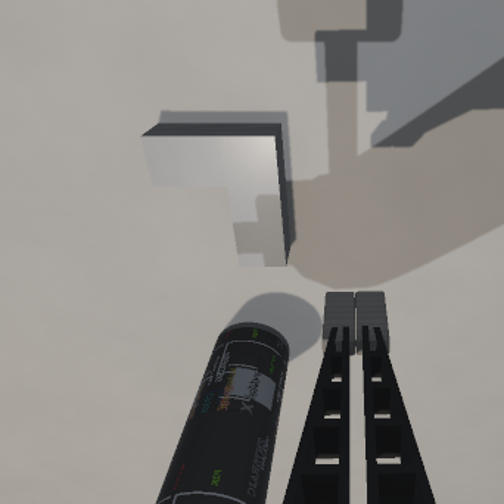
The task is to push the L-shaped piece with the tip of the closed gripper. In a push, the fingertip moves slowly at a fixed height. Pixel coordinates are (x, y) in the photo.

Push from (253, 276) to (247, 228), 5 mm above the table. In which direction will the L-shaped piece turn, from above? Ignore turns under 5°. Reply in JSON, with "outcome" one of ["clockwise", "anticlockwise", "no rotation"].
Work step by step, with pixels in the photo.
In the photo, it goes mostly up.
The center of mass is at (238, 184). Projected to the push's height, it's at (240, 179).
The push's line passes through the center of mass.
Pushing up, through the center of mass, slides it with almost no turn.
Answer: {"outcome": "no rotation"}
